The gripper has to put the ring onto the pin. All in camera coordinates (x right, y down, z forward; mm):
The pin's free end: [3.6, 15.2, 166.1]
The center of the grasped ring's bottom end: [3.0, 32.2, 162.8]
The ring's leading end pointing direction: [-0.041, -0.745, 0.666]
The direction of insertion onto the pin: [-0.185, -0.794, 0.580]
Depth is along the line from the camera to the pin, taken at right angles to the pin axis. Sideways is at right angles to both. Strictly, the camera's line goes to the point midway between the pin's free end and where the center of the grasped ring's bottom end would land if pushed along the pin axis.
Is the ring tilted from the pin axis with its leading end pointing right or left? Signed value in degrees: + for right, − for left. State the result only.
8

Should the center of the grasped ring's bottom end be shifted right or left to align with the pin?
right

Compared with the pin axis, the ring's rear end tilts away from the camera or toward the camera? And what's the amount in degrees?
toward, 7°

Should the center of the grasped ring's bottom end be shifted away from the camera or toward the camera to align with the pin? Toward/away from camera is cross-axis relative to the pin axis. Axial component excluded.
toward
